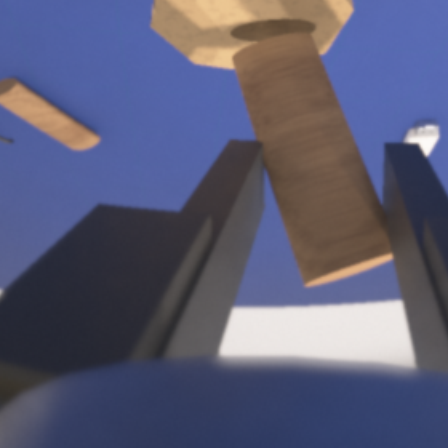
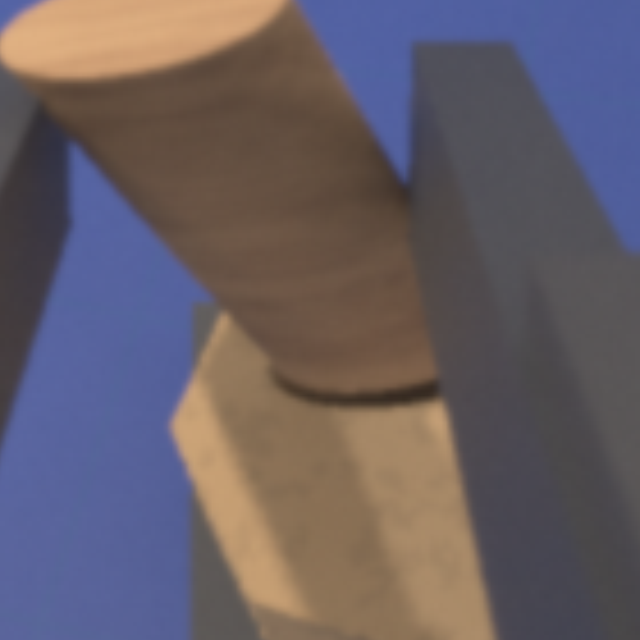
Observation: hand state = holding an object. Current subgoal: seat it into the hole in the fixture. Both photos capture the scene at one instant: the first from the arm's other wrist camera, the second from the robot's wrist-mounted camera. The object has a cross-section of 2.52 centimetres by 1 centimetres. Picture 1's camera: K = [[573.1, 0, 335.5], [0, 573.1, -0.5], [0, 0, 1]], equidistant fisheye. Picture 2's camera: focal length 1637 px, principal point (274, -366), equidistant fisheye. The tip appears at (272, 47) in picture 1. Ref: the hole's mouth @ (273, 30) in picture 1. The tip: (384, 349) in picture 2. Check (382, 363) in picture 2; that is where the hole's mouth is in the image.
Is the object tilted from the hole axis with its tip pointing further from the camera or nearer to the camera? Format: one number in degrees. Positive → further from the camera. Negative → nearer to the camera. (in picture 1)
2

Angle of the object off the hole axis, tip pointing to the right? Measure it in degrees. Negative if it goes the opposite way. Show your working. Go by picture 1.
Tip at (272, 47)
50 mm back along its center line: (326, 198)
If it were straight, that would be at (279, 208)
The difference has a component of 47.5 px to the right
At about 3.91 px/mm, that's 47.5 / 3.91 = 12.1 mm
Its back end leans asin(12.1 / 50) = 14° that way, so its tip points to the left
=> -14
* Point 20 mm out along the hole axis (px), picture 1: (275, 86)
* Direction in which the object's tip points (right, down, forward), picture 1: [-0.33, -0.73, 0.60]
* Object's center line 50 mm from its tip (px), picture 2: (227, 142)
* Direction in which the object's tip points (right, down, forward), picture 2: [0.33, 0.71, 0.63]
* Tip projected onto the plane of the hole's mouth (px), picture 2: (386, 374)
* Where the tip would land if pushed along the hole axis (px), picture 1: (271, 27)

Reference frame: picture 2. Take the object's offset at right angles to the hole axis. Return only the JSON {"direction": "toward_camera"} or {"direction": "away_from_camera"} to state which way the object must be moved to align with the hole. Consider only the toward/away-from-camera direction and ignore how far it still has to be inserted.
{"direction": "away_from_camera"}

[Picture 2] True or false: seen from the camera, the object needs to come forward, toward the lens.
False
